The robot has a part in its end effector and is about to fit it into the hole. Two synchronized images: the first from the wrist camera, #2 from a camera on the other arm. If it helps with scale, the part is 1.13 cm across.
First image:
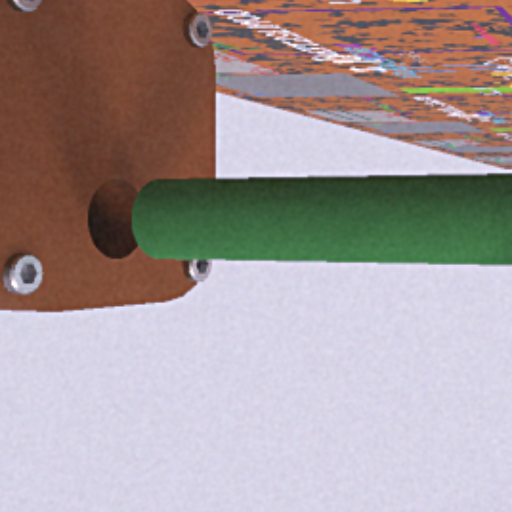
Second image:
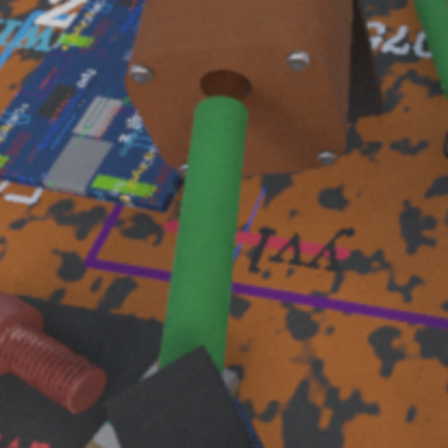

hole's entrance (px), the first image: [117, 218]
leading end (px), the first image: [160, 218]
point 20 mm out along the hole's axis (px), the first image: [232, 219]
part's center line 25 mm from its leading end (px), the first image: [307, 219]
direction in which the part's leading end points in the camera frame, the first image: [-0.91, 0.00, 0.41]
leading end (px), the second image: [221, 112]
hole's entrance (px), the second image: [225, 86]
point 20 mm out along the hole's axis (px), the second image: [214, 157]
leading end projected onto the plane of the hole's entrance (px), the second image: [225, 86]
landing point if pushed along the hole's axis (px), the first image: [117, 218]
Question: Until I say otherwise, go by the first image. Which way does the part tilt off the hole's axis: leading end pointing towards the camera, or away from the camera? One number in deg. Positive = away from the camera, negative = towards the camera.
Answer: 2
